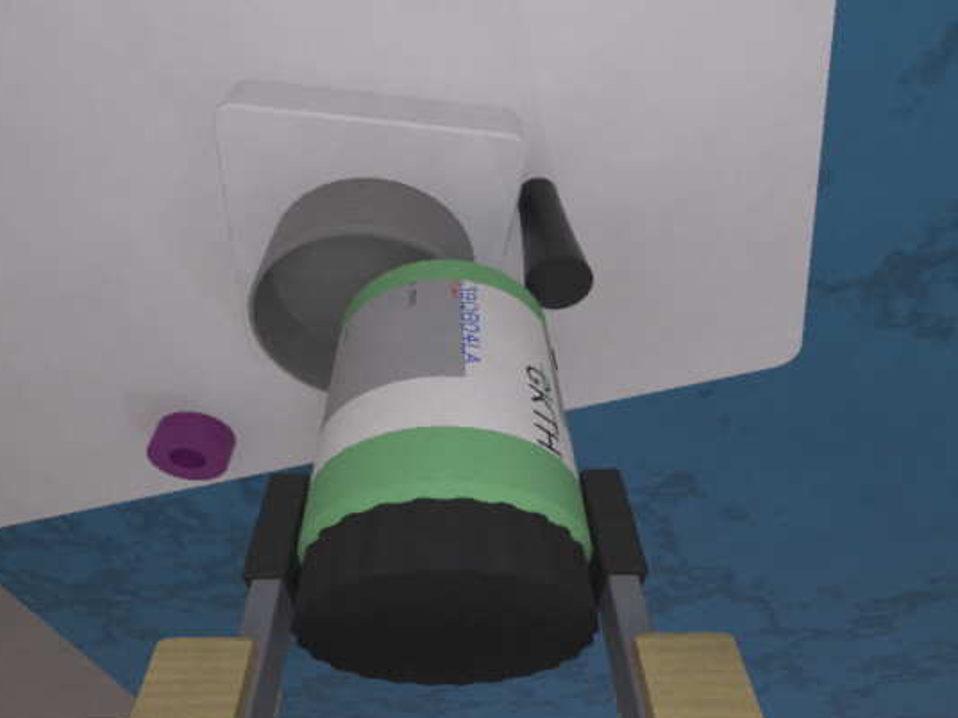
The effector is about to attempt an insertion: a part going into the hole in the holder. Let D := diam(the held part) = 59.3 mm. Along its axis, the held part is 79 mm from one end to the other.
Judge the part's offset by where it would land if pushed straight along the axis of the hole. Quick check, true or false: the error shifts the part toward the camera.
True

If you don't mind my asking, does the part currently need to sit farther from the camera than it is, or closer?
farther

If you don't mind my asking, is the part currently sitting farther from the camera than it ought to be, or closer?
closer

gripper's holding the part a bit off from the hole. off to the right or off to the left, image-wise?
to the right

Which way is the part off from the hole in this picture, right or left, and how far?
Right, 24 mm
